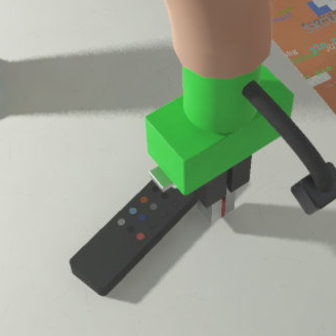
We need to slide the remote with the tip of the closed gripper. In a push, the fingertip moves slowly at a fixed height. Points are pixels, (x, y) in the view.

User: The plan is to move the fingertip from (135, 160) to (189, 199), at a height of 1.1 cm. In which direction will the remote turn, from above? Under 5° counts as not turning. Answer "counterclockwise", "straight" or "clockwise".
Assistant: clockwise
